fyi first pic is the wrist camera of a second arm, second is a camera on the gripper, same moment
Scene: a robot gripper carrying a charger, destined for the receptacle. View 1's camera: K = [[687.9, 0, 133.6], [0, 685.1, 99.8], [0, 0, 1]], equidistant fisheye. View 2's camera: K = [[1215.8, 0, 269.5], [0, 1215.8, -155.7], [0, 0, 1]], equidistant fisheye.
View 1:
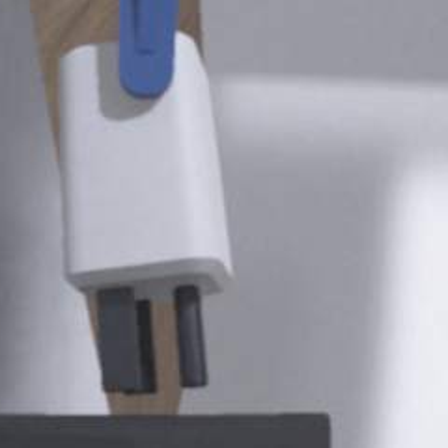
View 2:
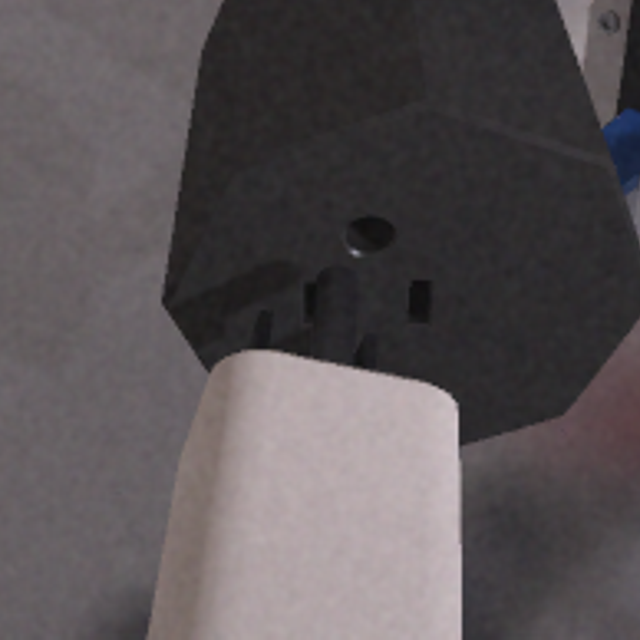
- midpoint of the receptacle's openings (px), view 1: (171, 418)
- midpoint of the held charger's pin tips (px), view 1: (160, 390)
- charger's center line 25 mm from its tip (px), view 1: (150, 252)
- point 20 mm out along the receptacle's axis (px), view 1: (170, 300)
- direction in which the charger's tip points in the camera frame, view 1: [0.07, 0.88, -0.47]
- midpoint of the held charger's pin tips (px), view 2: (324, 309)
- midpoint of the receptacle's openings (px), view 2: (367, 274)
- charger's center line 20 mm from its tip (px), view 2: (313, 445)
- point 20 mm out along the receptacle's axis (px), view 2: (373, 396)
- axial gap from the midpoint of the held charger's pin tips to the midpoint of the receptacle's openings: 4.7 mm
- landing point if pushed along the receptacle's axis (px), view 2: (324, 283)
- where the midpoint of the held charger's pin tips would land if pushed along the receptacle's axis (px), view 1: (161, 417)
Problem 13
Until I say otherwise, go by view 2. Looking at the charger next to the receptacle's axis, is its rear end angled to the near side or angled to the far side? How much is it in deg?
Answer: far side, 4°
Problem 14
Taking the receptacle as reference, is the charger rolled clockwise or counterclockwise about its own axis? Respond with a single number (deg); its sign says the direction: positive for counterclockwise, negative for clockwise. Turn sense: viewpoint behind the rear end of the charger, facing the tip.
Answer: -15
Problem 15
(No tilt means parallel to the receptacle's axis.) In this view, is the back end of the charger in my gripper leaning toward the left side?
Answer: Yes
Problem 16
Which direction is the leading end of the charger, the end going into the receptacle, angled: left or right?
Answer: right
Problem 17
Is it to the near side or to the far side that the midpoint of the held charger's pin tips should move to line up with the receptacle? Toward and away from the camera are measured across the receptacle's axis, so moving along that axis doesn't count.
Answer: near side
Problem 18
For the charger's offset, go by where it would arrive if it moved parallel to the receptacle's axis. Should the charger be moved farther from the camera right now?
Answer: No
